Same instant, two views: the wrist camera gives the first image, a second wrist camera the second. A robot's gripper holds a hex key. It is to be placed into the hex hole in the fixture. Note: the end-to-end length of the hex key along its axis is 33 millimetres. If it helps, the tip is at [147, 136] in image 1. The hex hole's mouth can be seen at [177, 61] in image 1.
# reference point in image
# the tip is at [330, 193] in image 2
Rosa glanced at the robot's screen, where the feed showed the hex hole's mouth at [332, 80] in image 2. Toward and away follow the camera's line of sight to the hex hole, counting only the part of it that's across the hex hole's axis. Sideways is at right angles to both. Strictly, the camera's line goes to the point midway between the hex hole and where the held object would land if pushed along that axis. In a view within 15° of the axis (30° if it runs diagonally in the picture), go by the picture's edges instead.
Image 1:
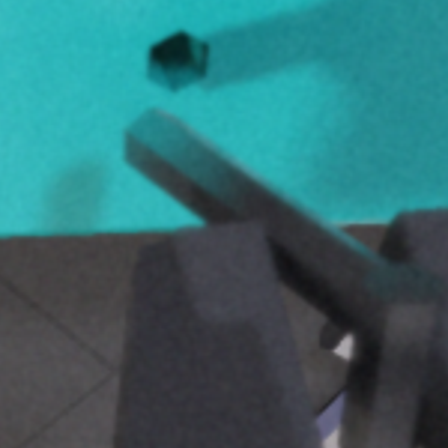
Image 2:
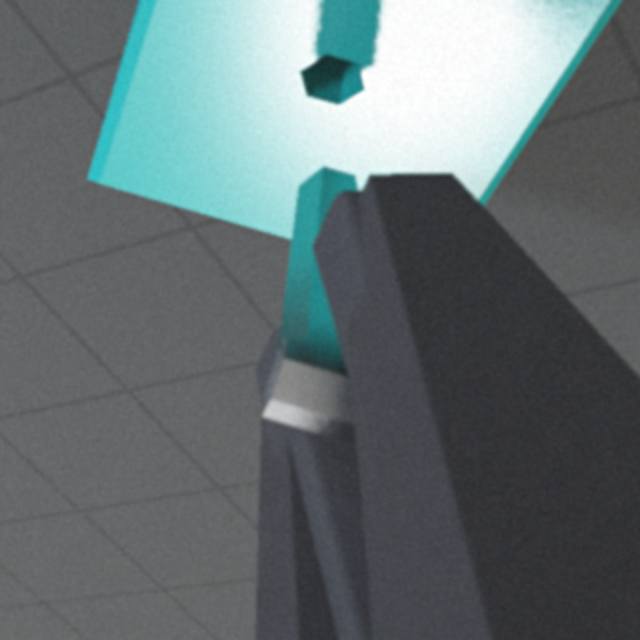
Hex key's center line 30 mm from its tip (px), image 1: [395, 317]
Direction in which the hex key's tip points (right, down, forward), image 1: [-0.45, -0.48, 0.75]
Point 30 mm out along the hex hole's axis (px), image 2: [290, 354]
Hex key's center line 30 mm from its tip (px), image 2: [314, 385]
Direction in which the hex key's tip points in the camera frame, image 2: [0.23, -0.52, 0.83]
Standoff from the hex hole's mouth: 0.9 cm
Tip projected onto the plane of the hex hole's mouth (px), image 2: [340, 121]
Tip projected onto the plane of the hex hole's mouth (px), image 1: [126, 86]
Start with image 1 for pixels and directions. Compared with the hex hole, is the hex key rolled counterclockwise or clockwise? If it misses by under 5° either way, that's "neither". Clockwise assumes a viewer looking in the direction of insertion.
neither
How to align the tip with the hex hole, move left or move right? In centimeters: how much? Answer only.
Right, 0.5 cm
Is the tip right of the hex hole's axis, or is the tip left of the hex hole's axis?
Left
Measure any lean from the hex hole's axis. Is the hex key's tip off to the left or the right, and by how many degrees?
The left, 20°
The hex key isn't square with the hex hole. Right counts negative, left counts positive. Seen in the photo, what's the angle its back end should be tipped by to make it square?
20°
